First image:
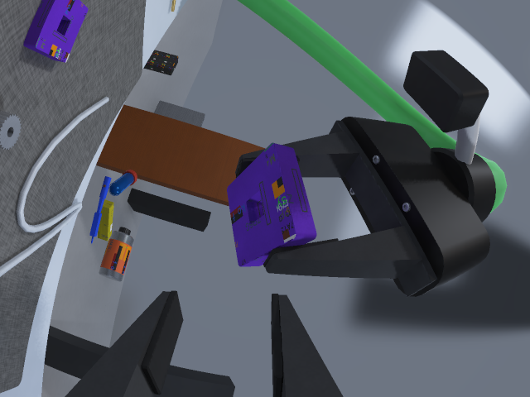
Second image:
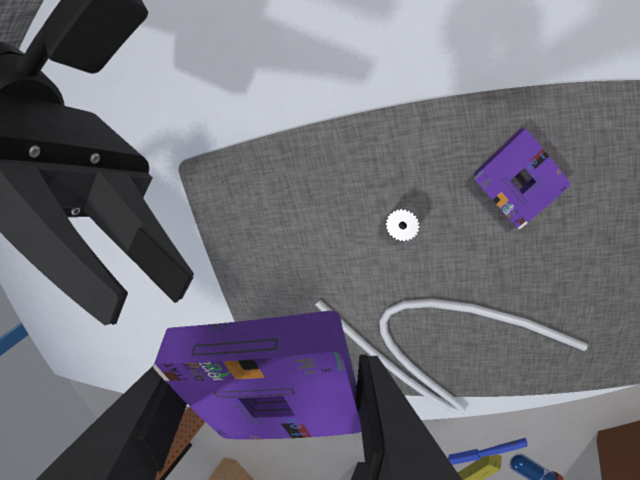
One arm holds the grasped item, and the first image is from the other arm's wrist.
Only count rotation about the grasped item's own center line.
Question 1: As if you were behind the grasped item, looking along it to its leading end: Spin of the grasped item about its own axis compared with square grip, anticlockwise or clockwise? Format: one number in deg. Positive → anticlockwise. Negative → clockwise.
11
